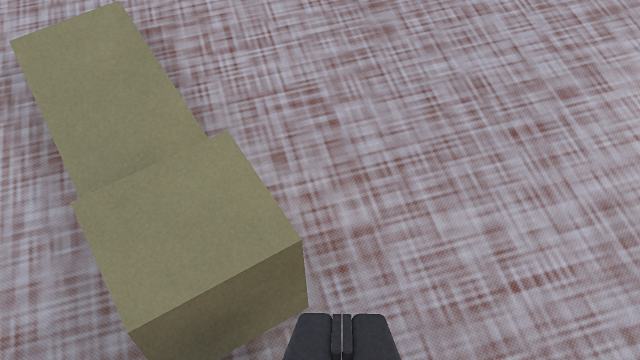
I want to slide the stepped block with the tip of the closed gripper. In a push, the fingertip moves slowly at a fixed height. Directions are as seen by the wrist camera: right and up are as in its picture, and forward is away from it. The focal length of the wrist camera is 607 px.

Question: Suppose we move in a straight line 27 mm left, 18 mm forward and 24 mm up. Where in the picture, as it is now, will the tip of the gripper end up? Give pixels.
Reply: (243, 256)

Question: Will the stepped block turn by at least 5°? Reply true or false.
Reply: false
